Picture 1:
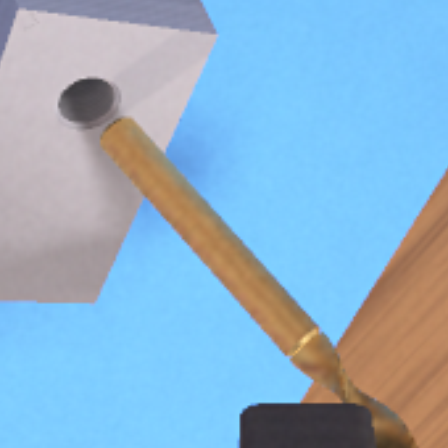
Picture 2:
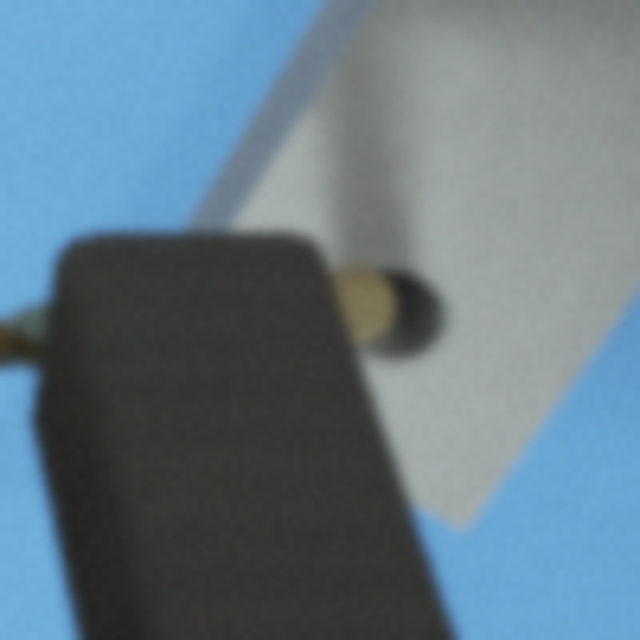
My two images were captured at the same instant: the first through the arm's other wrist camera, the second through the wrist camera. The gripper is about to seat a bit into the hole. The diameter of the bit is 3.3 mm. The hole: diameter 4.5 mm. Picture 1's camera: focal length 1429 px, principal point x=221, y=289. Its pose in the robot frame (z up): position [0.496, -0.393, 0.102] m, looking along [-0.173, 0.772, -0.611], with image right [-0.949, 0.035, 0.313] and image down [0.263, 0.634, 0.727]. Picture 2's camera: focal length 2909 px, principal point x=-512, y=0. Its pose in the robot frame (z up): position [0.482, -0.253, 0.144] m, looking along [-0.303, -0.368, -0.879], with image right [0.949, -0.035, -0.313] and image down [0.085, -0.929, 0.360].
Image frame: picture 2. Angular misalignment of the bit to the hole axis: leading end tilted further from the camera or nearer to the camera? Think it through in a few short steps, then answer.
Leading end at x=361, y=303
20 mm back along its center line: x=150, y=331
If it were straight, that would be at x=336, y=536
The difference has a component of 144.6 px nearer to the camera
At about 22.39 px/mm, that's 144.6 / 22.39 = 6.5 mm
Its tail end leans asin(6.5 / 20) = 19° that way, so its leading end points further from the camera
Final answer: further
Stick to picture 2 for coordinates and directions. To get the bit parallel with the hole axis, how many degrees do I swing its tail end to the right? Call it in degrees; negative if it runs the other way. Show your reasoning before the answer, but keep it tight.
Leading end at x=361, y=303
20 mm back along its center line: x=150, y=331
If it were straight, that would be at x=336, y=536
The difference has a component of 205.1 px to the left
At about 26.49 px/mm, that's 205.1 / 26.49 = 7.7 mm
Its tail end leans asin(7.7 / 20) = 23° that way, so its leading end points to the right
Final answer: 23
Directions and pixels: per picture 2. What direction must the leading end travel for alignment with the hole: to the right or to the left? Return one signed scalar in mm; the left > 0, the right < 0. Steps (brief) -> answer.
Leading end at x=361, y=303, hole at x=393, y=320
Gap along the axis ≈ 1.8 mm
Pushed straight in, it lands at x=363, y=285
Its miss has a component of 33.2 px to the left
Scale that way ≈ 23.14 px/mm
Offset = 33.2 / 23.14 = 1.4 mm
Final answer: -1.4
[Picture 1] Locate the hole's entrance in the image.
x=88, y=103
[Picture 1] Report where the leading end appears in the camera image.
x=113, y=129
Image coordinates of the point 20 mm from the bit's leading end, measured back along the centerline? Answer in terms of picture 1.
x=282, y=318
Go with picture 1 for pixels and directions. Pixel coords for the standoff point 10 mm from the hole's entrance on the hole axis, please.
x=122, y=192
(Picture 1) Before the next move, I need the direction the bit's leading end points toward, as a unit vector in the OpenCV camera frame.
[-0.65, -0.73, 0.21]
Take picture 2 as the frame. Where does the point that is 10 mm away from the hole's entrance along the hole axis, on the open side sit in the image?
x=383, y=428
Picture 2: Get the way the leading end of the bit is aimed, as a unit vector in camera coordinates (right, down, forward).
[0.65, 0.02, 0.76]
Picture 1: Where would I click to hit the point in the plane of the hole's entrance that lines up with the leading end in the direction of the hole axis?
x=107, y=114
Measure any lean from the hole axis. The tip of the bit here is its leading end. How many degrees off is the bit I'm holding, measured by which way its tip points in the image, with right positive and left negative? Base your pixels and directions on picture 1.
-19°
